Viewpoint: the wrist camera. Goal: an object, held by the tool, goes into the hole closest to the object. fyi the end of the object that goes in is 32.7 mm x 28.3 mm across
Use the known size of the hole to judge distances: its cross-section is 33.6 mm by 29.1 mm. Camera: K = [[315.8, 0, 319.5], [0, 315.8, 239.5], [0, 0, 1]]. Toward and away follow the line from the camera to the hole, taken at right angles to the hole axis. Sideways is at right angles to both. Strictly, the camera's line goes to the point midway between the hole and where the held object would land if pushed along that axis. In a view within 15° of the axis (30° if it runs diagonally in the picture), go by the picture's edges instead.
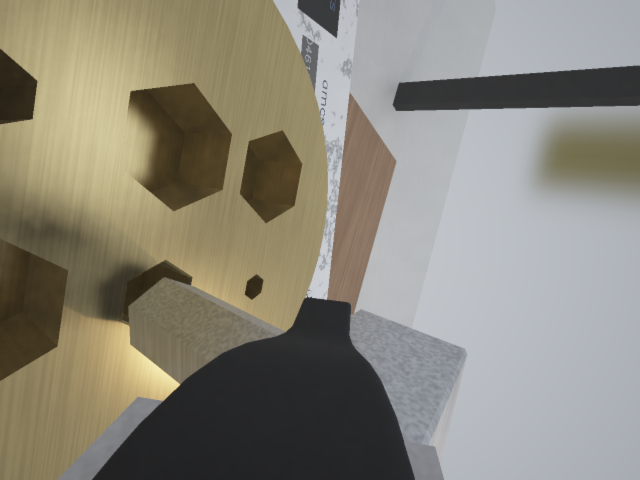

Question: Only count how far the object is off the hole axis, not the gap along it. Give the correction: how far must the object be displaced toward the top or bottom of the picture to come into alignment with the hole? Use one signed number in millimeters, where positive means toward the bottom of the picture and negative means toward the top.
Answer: -4.6 mm
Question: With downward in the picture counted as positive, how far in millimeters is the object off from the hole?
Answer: +4.6 mm
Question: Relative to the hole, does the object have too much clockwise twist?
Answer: No.
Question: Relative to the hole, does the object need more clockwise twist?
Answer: Yes.
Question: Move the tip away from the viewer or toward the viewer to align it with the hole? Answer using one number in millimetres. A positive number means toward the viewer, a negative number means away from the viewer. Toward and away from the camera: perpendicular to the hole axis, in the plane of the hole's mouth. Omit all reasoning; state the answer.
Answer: -3.7
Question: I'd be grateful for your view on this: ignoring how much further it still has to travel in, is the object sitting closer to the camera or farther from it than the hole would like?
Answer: closer
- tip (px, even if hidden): (163, 312)
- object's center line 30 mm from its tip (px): (208, 340)
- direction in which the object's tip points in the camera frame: [-0.82, -0.22, 0.53]
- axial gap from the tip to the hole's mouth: 13.2 mm
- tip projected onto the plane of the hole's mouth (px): (147, 303)
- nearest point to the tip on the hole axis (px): (176, 306)
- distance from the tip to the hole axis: 5.9 mm
